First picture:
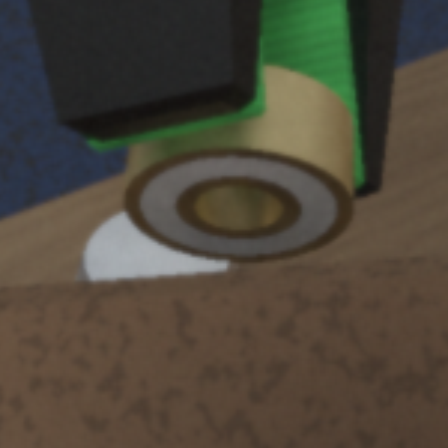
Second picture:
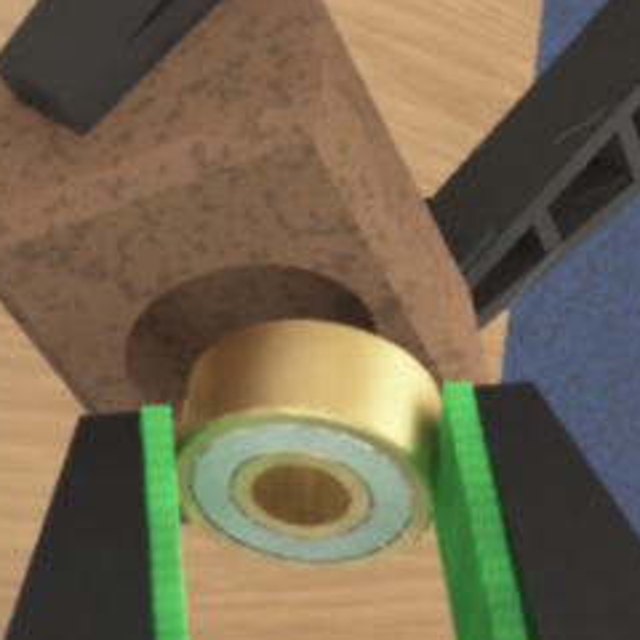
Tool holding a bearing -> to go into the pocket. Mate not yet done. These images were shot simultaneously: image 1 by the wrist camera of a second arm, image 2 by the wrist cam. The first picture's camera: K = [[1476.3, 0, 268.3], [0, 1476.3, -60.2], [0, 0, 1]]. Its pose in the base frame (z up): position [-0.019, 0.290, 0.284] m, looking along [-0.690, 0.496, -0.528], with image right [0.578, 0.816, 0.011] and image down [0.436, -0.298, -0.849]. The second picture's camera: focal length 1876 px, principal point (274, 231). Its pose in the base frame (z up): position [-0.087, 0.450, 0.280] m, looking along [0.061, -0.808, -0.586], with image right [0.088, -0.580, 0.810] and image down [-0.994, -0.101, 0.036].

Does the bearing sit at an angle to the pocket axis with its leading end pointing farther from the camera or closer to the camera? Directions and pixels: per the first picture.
closer
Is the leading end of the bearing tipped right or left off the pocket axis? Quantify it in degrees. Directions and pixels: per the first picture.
left, 5°
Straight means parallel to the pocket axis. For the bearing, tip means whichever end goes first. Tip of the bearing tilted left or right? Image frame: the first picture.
Left
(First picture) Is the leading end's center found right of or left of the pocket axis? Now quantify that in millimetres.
0 mm
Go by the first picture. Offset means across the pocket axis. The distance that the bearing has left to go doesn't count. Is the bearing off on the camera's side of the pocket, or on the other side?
the camera's side
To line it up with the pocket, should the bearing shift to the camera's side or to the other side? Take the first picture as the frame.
the other side
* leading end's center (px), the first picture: (238, 208)
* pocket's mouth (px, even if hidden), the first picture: (247, 307)
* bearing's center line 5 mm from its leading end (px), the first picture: (241, 153)
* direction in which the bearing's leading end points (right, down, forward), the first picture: [-0.03, 0.77, -0.64]
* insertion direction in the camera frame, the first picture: [0.07, 0.89, -0.46]
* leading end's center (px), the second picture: (315, 406)
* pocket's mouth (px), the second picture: (251, 352)
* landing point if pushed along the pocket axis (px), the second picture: (304, 334)
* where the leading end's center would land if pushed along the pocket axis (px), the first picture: (243, 294)
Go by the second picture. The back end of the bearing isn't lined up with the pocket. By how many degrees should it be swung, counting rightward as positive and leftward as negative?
+13°
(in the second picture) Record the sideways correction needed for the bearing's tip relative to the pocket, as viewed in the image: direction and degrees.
Left, 13°
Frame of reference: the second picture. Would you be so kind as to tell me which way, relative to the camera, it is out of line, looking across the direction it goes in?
Toward the camera
